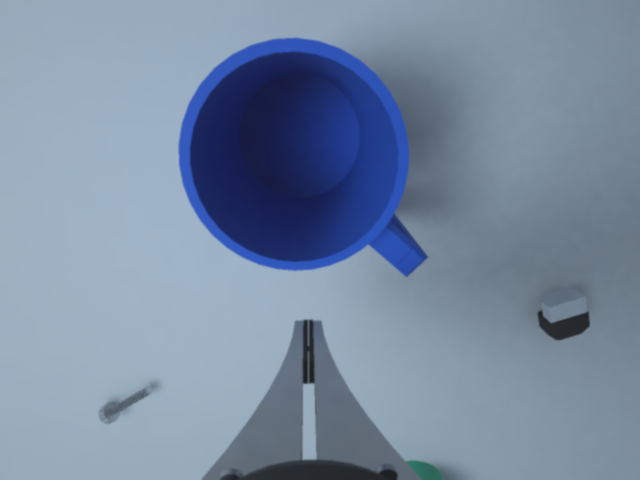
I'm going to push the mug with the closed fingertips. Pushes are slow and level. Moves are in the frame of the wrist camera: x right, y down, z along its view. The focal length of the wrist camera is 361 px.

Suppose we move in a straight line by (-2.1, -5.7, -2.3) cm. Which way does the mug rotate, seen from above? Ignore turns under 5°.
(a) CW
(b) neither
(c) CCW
a
